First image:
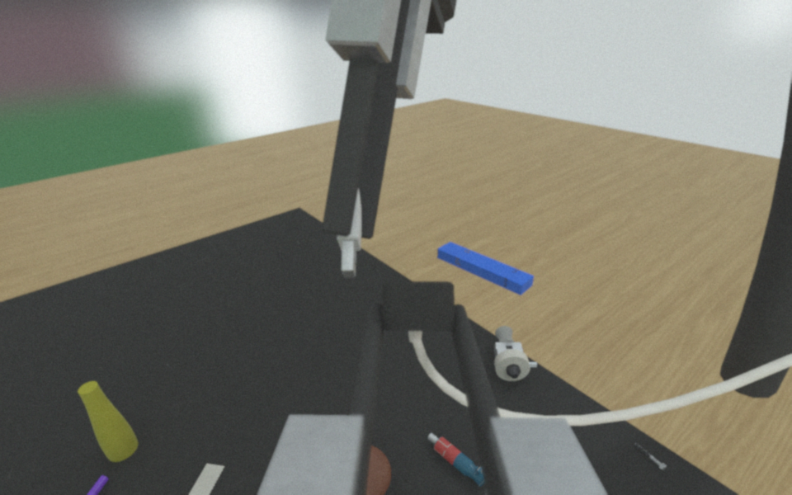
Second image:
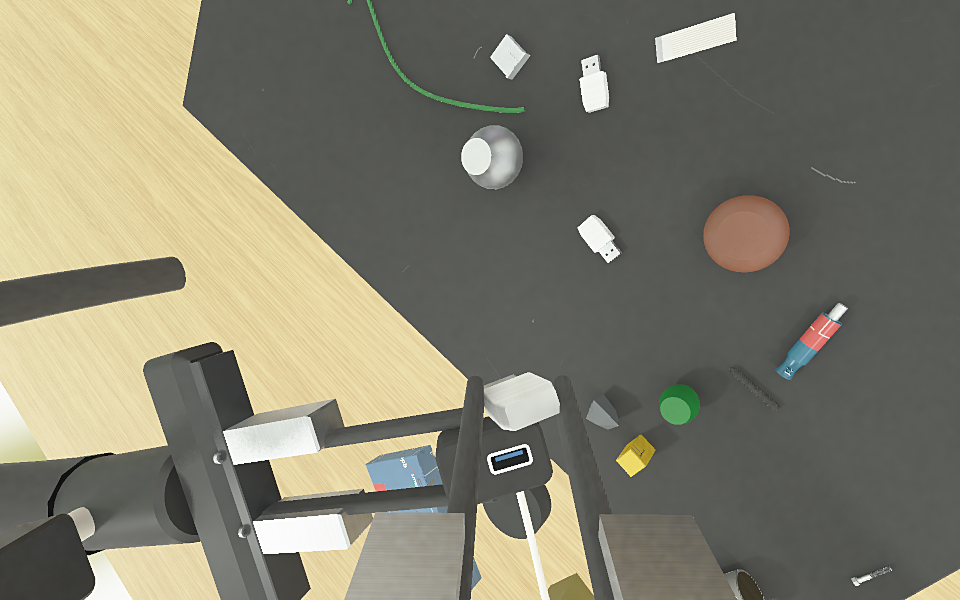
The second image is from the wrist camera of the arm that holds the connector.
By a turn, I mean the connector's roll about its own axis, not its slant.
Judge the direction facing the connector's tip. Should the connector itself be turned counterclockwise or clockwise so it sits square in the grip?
Counterclockwise

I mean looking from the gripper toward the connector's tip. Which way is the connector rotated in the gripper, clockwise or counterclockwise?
Counterclockwise

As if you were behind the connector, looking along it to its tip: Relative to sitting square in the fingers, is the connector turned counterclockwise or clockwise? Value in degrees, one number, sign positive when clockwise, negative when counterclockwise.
-18

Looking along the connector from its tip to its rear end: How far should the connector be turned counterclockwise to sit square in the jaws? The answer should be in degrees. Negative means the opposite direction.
+18
